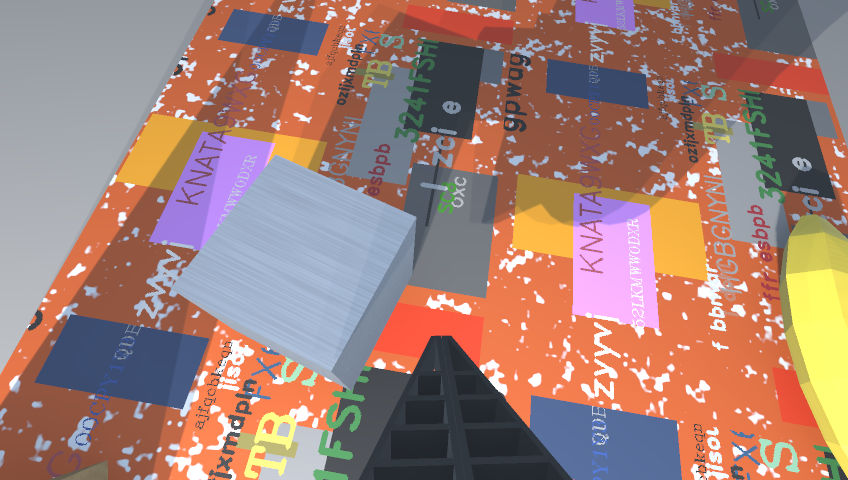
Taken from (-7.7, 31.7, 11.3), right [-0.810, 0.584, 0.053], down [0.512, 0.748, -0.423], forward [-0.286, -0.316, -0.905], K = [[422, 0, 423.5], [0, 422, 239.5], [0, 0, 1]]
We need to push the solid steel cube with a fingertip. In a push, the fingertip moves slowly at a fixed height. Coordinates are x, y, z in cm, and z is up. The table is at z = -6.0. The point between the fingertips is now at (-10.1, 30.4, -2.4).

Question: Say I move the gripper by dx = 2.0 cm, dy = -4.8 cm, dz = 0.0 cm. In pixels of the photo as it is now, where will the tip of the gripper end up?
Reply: (311, 270)

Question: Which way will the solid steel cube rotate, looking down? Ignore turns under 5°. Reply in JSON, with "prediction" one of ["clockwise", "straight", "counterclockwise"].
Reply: {"prediction": "straight"}

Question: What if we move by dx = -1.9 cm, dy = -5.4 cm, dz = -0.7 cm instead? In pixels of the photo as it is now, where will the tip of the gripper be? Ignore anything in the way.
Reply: (393, 211)

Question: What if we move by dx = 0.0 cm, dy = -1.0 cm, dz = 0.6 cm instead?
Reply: (422, 320)

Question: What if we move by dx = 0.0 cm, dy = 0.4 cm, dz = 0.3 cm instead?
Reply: (448, 359)

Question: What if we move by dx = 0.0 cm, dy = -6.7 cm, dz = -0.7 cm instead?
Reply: (335, 210)
